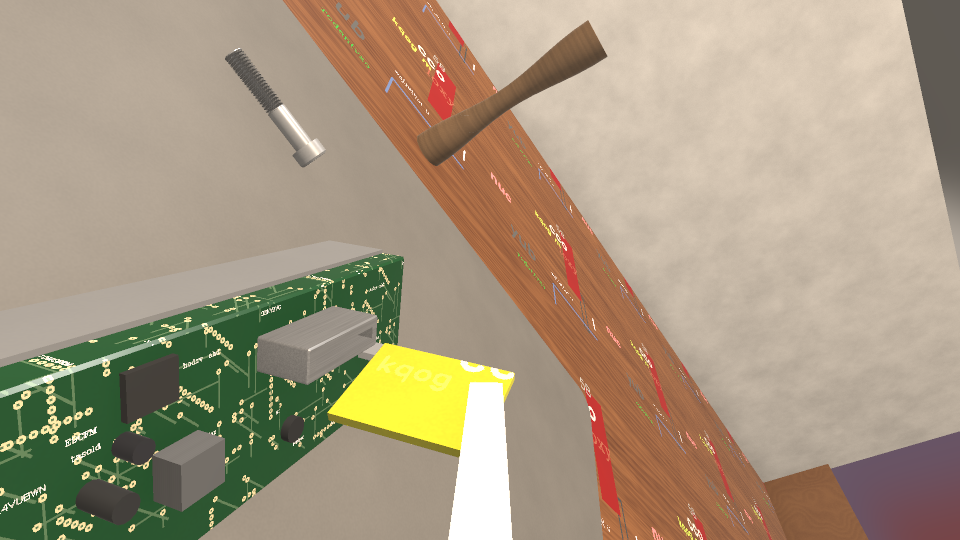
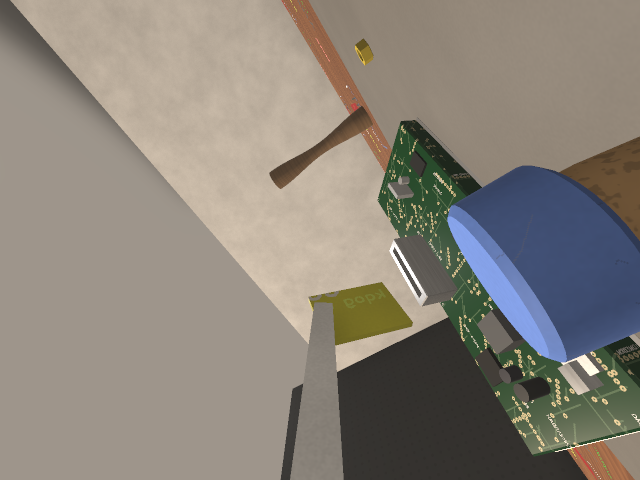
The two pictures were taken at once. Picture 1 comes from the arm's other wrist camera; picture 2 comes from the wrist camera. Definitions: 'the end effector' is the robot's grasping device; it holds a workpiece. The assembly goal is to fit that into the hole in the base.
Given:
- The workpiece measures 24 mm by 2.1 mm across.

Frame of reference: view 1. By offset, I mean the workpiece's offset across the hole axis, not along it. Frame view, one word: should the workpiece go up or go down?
up

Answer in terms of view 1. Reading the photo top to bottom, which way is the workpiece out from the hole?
Toward the bottom

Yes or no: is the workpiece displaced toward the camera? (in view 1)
Yes

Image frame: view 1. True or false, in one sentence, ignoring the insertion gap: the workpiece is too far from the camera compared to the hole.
False, it is not too far from the camera.

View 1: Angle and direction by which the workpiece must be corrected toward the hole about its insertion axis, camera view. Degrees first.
18° clockwise

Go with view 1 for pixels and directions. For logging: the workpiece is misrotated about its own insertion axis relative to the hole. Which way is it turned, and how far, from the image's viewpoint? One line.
counterclockwise 18 degrees
